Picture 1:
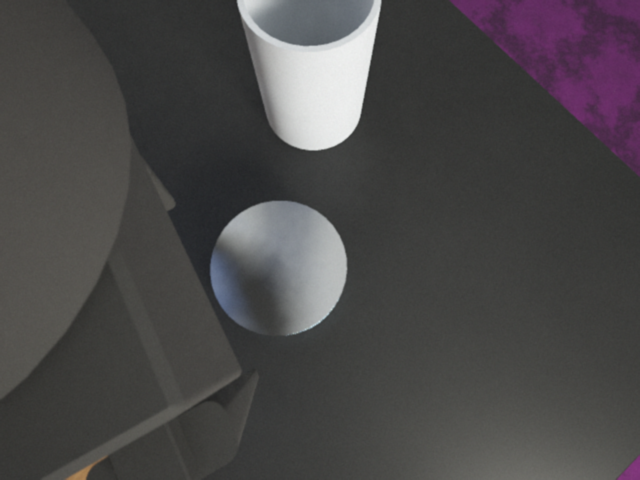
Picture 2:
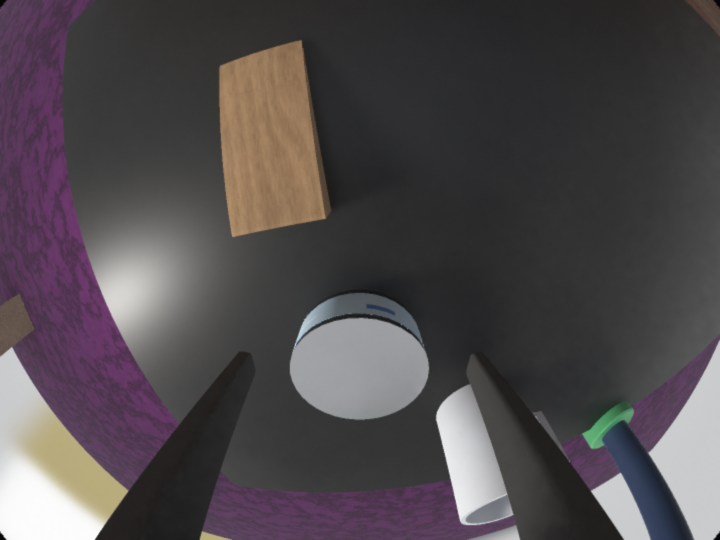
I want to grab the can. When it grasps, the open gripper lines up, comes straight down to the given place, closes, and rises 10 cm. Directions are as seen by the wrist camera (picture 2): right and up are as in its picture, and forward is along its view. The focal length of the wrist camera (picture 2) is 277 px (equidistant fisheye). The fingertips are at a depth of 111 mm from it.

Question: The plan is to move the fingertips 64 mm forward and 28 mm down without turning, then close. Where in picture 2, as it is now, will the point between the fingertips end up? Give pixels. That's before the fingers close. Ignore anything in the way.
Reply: (360, 374)

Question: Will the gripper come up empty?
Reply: No.

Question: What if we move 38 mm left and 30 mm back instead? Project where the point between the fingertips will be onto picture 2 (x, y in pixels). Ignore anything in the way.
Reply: (247, 392)

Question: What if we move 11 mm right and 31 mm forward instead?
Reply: (381, 347)

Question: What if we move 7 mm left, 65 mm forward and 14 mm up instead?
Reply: (349, 312)

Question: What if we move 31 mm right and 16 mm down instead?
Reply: (429, 398)
